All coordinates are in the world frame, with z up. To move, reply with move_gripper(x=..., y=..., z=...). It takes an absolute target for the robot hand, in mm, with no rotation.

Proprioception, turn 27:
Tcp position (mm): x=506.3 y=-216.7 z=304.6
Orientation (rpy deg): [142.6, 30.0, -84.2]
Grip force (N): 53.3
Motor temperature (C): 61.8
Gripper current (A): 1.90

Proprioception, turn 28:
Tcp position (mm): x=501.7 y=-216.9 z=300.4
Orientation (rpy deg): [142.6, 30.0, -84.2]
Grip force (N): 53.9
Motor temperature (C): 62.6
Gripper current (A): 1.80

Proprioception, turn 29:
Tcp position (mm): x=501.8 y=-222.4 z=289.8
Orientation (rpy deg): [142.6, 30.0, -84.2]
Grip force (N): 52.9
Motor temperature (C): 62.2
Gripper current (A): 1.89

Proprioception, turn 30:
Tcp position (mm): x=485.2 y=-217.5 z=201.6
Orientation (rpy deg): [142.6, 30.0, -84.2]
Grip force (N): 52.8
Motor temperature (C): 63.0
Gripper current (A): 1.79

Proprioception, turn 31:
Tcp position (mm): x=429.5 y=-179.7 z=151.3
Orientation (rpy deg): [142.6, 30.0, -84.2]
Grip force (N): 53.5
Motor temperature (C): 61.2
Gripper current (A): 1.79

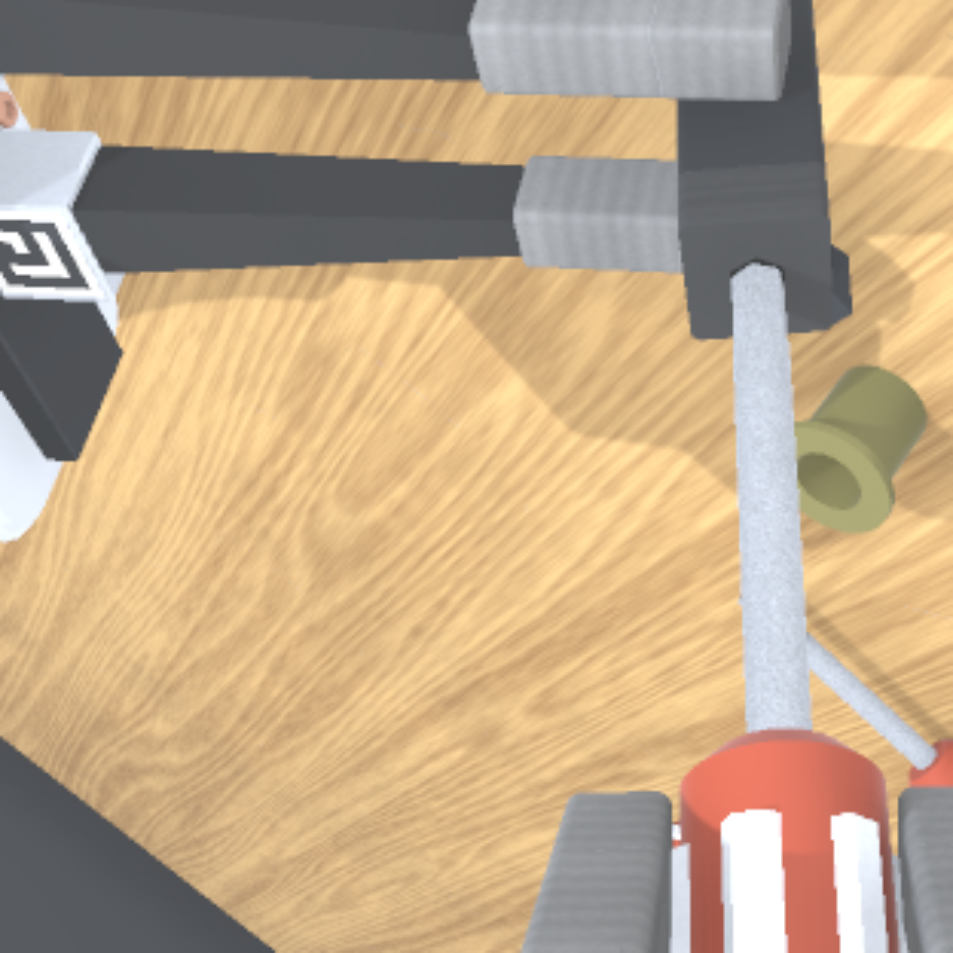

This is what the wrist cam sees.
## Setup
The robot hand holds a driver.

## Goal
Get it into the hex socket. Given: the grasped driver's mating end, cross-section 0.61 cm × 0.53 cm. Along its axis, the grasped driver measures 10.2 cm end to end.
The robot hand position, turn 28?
x=501.7 y=-216.9 z=300.4
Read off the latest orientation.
[142.6, 30.0, -84.2]
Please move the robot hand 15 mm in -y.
move_gripper(x=429.5, y=-194.7, z=151.3)
